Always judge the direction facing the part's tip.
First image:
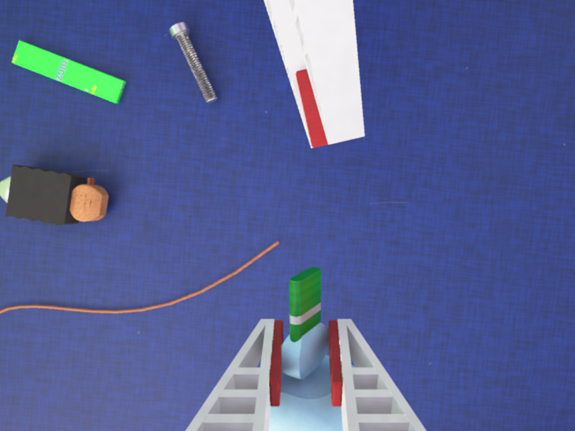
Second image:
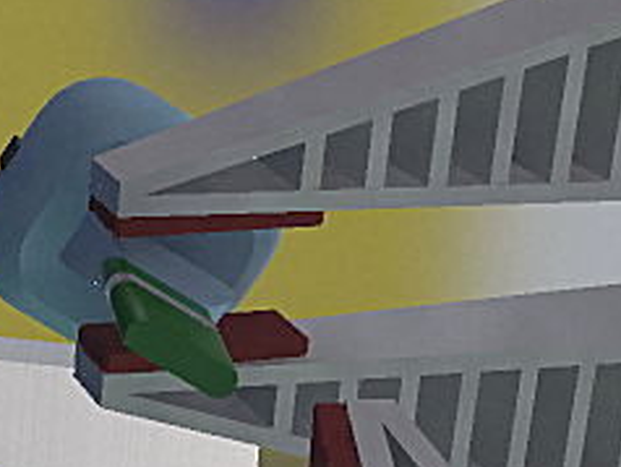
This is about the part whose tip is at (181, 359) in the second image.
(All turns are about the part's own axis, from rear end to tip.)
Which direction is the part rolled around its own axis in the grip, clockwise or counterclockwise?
clockwise
